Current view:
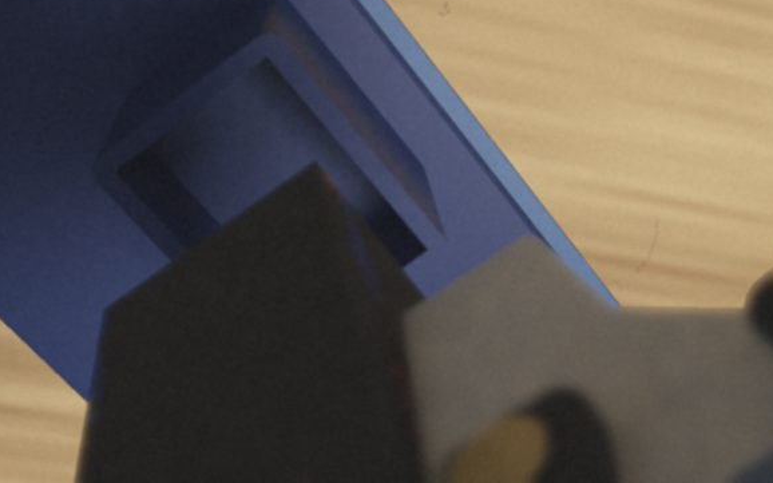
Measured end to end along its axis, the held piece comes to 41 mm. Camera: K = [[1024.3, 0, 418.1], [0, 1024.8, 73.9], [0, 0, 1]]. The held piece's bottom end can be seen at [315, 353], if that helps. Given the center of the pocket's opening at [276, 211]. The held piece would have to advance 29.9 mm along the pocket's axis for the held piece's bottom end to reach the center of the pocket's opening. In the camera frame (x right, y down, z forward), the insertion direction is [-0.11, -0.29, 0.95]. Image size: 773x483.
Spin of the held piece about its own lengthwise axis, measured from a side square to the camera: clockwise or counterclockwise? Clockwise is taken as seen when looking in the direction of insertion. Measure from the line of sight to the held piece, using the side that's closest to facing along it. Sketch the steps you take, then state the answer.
Across its leading end, its midline runs from [216, 423] to [415, 284]
Square to the camera, that would run from [193, 380] to [434, 328]
So it's rolled about 27° counterclockwise
Final answer: Counterclockwise
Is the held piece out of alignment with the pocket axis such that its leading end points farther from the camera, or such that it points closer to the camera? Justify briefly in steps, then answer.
If it were straight, the held piece would be seen about 32° from end-on
It's seen about 34° from end-on
Its rear end leans 34 - 32 = 2° farther from the camera, so its leading end points closer to the camera
Final answer: Closer
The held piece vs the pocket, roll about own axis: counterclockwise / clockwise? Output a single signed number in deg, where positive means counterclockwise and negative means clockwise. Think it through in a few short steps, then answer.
Across its leading end, its midline runs from [216, 423] to [415, 284]
Matched to the pocket, that would run from [220, 426] to [412, 280]
So it's rolled about 2° clockwise
Final answer: -2
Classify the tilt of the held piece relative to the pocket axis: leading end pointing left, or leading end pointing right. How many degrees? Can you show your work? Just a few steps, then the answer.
Leading end at [315, 353]
10 mm back along its center line: [330, 434]
If it were straight, that would be at [318, 431]
The difference has a component of 11.8 px right
At about 14.13 px/mm, that's 11.8 / 14.13 = 0.8 mm
Its rear end leans asin(0.8 / 10) = 5° that way, so its leading end points left
Final answer: Left, 5 degrees
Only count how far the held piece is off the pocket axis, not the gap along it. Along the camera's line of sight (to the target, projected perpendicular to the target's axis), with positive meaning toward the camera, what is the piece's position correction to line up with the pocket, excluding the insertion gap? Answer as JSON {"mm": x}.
{"mm": -1.1}
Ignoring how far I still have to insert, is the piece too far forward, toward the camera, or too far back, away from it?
It's too far forward.
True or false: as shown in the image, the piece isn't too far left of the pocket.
True
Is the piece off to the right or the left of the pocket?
It's off to the right.
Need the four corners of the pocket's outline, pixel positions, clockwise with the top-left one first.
[114, 171], [267, 56], [428, 249], [284, 353]
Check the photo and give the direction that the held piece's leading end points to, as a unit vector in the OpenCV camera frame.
[-0.19, -0.32, 0.93]
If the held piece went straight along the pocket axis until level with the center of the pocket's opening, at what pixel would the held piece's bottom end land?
[310, 201]
